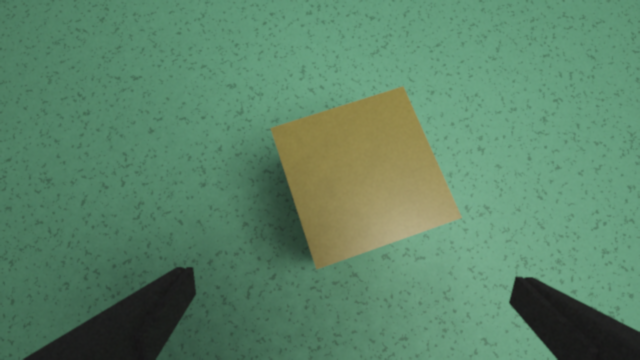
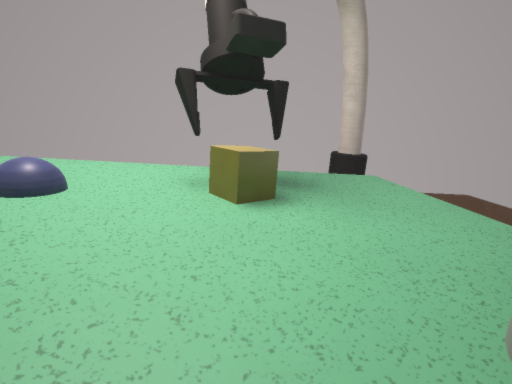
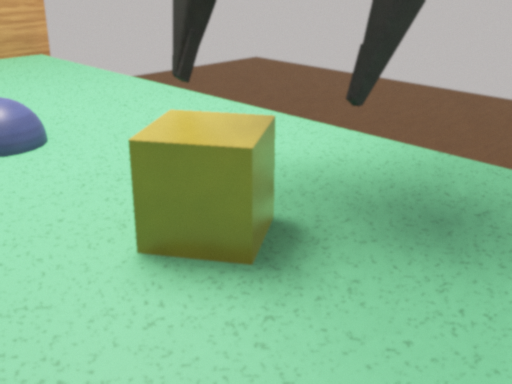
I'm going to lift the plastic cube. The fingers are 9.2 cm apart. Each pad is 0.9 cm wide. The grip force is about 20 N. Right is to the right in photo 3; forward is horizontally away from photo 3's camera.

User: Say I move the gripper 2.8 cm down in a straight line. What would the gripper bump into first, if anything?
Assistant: Nothing
